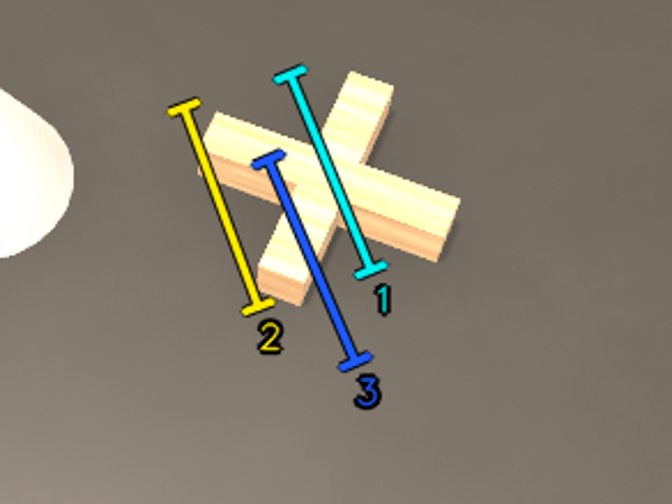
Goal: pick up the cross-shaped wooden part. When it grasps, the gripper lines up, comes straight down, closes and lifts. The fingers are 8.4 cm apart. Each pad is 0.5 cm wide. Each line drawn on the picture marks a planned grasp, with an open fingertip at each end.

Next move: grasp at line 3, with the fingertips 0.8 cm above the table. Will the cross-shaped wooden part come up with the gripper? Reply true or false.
false
